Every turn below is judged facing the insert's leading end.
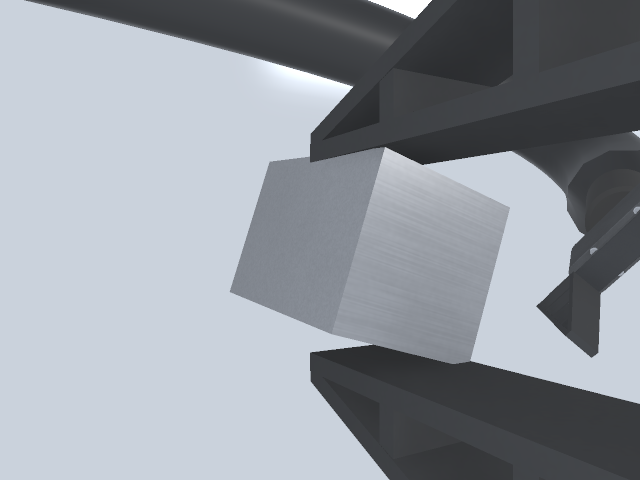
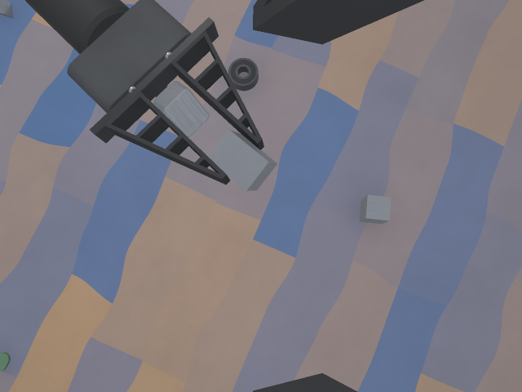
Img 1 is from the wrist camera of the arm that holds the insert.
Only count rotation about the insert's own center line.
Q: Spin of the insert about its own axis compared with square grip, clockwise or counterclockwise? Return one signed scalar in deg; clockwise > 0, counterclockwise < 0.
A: -17
